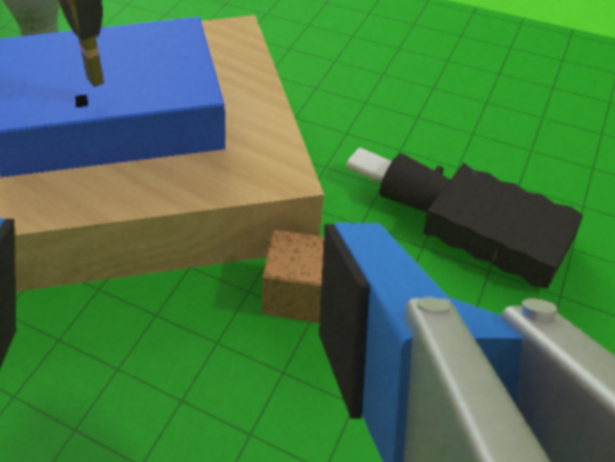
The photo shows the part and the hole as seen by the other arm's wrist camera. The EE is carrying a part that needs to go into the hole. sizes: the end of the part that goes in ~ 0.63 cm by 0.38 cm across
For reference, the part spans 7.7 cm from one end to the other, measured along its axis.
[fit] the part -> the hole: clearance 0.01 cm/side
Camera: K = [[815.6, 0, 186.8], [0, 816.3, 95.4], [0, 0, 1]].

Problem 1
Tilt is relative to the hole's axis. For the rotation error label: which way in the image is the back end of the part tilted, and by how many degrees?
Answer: Left, 3°

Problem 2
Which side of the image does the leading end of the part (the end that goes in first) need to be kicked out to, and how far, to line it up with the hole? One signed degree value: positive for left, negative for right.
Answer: 3°

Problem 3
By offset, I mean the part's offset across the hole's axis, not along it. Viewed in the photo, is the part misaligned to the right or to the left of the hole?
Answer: Right

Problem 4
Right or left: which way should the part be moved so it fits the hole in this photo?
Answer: left

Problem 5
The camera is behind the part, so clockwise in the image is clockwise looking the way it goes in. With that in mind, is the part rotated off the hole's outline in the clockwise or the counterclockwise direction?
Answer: It's rotated off in the counterclockwise direction.
